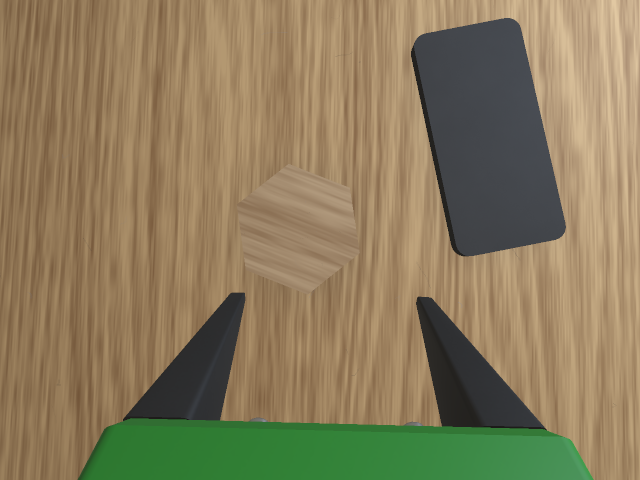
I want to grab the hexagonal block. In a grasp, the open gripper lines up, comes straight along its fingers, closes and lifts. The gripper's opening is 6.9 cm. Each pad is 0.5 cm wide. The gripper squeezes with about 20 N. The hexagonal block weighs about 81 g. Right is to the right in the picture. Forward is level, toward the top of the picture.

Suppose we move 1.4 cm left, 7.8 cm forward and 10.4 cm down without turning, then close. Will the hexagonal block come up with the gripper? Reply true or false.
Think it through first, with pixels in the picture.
Open fingertips: [256, 168] and [356, 170]
Their height above the table: 1.8 cm
Way in: clear.
The fingers overlap it by 1.3 cm from their tips.
They meet a corner or a slope.
That's too steep for friction to hold.
Answer: false

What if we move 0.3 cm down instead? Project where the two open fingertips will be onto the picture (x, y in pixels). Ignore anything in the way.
[246, 295] and [415, 299]

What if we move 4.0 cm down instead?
[261, 288] and [396, 291]

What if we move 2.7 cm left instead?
[177, 296] and [348, 300]

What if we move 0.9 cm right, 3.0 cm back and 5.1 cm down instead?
[281, 341] and [410, 345]

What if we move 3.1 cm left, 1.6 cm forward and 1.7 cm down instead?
[184, 256] and [337, 260]

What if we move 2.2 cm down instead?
[254, 291] and [404, 294]

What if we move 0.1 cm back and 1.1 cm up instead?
[239, 300] and [424, 305]

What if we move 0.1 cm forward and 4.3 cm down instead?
[262, 285] and [395, 288]
